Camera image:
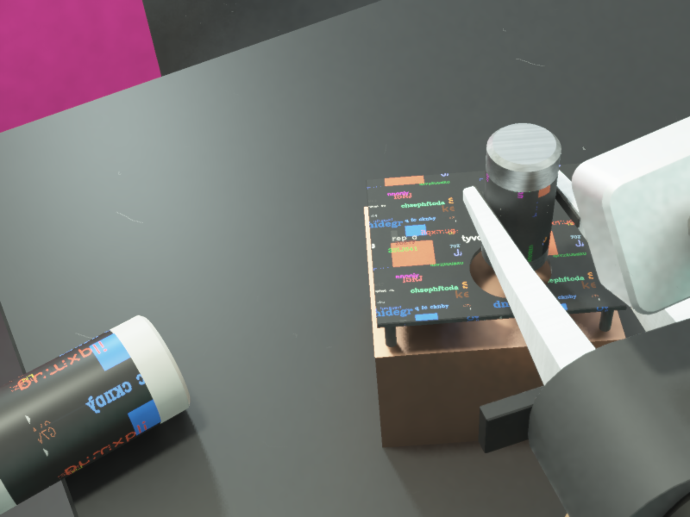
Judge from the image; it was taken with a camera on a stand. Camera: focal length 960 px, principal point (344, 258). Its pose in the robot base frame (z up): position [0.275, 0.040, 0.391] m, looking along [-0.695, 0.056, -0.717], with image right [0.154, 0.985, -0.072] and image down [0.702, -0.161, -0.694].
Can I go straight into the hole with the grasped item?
Yes. It's lined up and straight, so slide it straight in.
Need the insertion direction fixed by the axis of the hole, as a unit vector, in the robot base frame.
[0.00, 0.00, -1.00]
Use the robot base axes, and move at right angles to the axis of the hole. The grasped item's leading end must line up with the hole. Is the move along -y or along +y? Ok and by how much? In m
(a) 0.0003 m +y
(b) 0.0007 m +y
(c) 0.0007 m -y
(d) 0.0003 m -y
c
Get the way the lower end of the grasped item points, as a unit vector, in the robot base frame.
[-0.02, 0.00, -1.00]
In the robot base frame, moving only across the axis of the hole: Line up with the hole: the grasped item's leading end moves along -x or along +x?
-x
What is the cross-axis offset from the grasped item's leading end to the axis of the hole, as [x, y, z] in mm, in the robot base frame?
[-1.7, -0.7, 0.0]
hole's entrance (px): (510, 268)
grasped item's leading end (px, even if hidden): (514, 253)
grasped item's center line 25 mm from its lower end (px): (518, 211)
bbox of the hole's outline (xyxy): [469, 239, 551, 298]
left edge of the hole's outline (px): (469, 264)
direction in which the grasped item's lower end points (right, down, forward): [0.07, 0.68, 0.73]
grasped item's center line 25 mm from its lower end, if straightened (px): (517, 210)
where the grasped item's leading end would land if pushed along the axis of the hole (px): (513, 270)
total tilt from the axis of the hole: 1.1°
